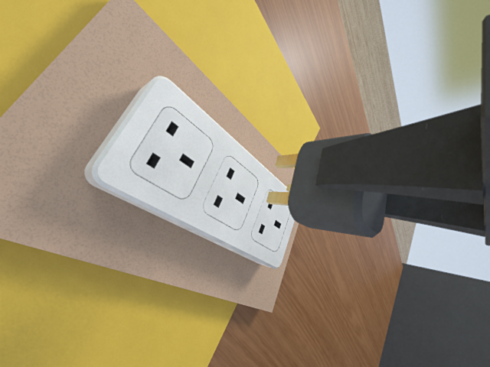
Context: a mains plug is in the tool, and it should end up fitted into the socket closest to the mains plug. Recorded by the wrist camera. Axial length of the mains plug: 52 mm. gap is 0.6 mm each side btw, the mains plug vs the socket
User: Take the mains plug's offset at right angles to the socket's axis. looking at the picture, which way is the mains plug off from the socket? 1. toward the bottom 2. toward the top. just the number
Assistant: 2
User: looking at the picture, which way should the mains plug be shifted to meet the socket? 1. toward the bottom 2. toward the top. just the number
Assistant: 1
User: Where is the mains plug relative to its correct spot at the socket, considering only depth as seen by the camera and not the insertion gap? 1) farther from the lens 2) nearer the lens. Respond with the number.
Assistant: 1
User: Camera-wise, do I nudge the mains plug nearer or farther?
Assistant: nearer
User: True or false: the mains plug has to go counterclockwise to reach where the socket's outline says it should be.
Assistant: False.
